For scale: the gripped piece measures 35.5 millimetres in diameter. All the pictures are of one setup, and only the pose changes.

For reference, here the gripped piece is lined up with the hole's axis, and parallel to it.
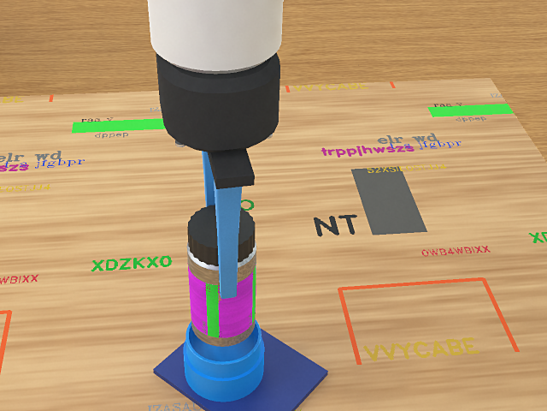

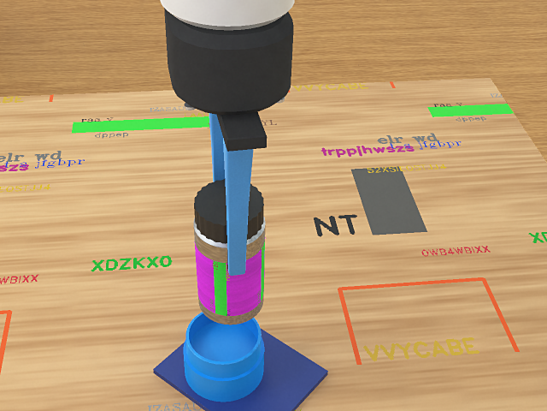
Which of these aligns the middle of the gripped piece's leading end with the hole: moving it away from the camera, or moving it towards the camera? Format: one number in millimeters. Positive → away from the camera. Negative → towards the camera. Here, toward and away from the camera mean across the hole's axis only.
-1
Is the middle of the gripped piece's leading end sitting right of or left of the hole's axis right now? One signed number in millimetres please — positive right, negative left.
5
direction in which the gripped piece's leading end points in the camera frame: [-0.02, 0.74, 0.67]

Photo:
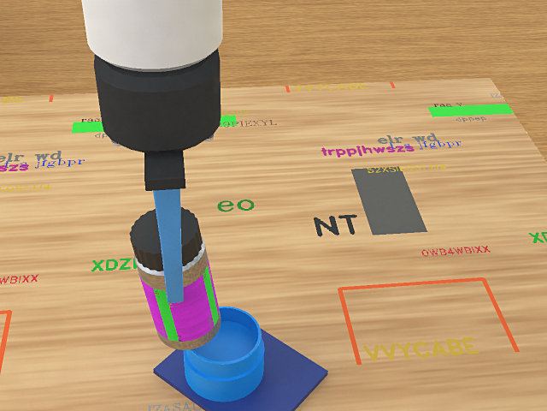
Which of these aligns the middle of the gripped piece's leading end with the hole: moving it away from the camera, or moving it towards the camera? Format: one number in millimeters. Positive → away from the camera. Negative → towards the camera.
4
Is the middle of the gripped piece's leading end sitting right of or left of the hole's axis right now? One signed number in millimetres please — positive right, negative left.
-19
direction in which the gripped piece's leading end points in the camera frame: [0.10, 0.75, 0.66]

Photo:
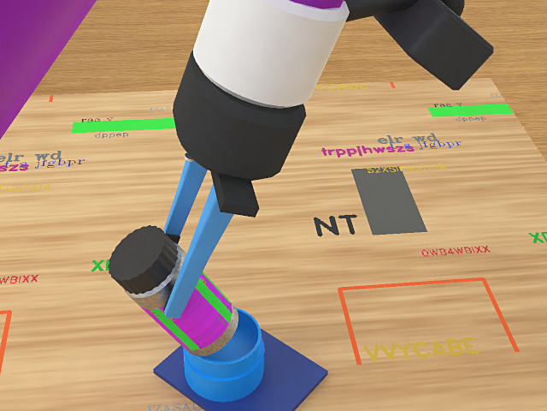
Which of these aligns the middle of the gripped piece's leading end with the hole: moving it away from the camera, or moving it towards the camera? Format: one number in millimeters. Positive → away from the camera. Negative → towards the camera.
4
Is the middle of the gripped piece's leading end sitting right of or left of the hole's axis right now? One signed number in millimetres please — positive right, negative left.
-6
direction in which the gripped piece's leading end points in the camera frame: [0.46, 0.62, 0.63]

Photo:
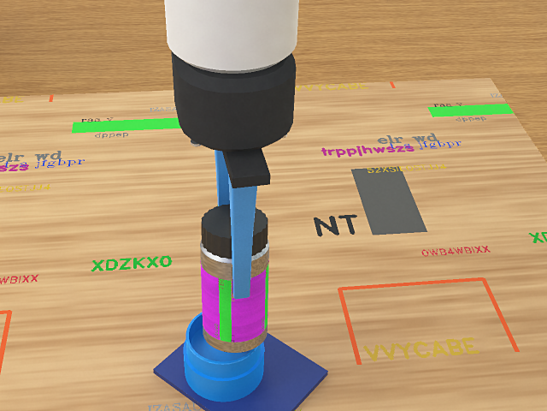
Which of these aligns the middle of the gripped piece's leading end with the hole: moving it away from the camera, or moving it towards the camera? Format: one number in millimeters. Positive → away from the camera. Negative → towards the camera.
7
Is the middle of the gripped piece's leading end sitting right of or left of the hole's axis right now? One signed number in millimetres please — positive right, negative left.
6
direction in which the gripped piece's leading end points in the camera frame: [-0.02, 0.86, 0.51]
